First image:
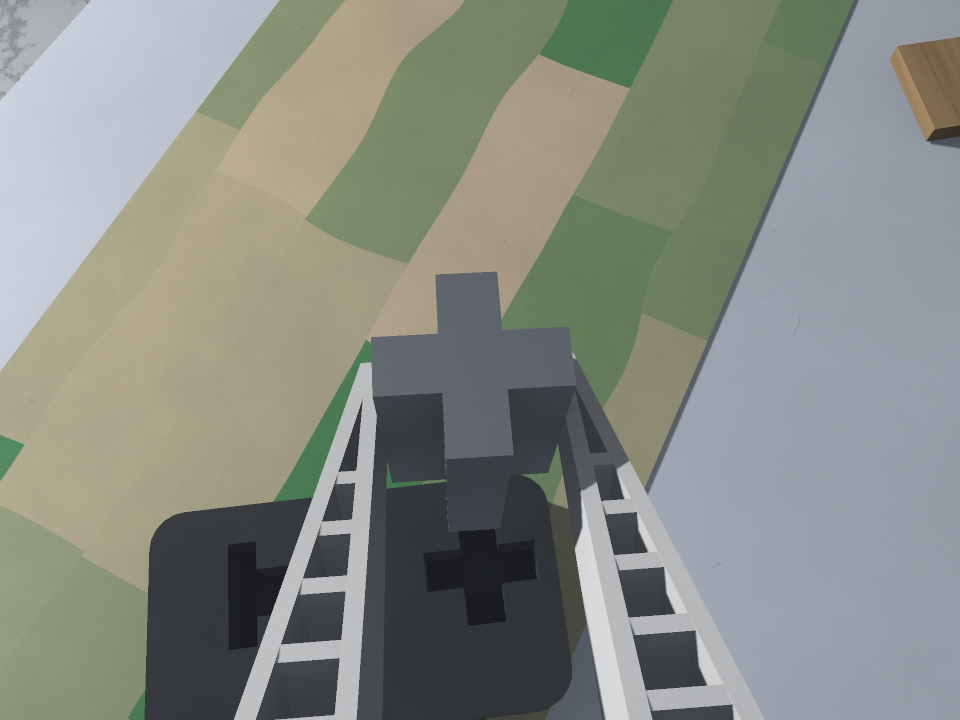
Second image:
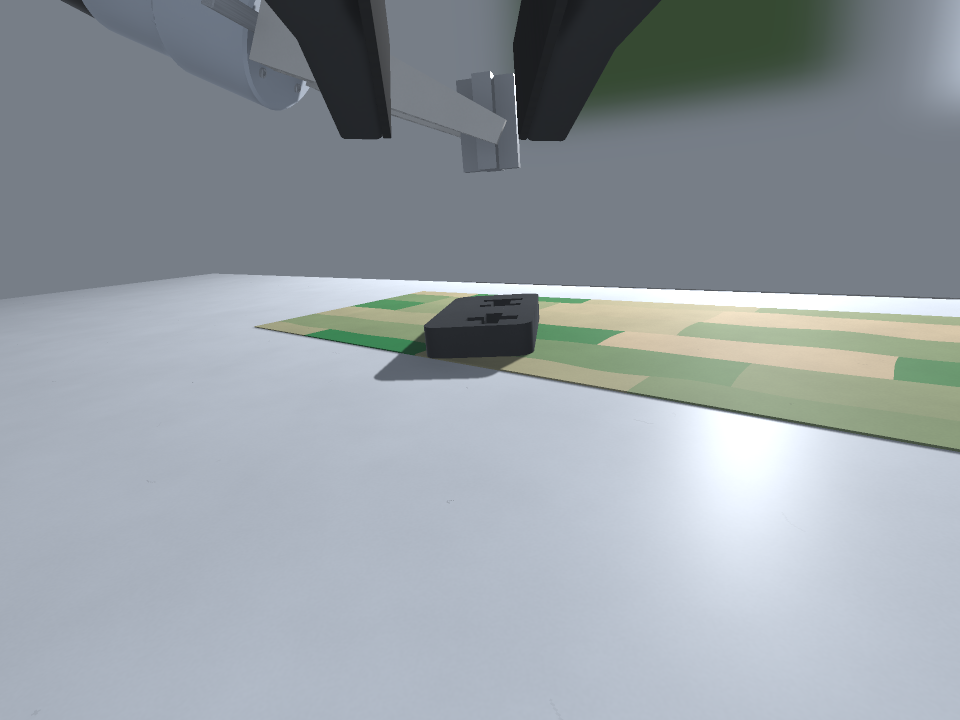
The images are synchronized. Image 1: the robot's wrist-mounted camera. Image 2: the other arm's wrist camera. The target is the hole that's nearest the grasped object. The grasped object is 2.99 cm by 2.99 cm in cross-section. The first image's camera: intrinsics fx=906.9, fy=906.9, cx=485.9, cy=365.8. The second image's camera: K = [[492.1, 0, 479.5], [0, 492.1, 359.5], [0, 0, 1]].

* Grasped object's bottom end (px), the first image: (468, 453)
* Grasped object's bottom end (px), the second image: (492, 170)
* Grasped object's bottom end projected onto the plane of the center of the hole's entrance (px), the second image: (501, 317)
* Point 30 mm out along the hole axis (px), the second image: (487, 266)
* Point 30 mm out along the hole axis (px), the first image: (479, 542)
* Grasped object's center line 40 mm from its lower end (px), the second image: (486, 88)
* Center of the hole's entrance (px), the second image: (491, 318)
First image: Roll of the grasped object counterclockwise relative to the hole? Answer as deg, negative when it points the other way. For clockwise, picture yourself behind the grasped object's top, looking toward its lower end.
-2.5
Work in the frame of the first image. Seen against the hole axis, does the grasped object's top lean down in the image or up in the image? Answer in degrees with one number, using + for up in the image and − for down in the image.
+0.4
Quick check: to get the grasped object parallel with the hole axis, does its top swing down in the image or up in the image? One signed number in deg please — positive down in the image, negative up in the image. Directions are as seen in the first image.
+0.4
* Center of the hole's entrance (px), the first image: (481, 565)
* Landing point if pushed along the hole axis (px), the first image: (476, 544)
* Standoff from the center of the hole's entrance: 81.7 mm
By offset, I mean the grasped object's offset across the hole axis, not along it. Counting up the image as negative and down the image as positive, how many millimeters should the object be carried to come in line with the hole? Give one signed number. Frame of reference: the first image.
+6.0 mm
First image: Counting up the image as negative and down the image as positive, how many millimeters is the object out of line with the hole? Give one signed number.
-6.0 mm
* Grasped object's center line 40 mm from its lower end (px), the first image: (472, 372)
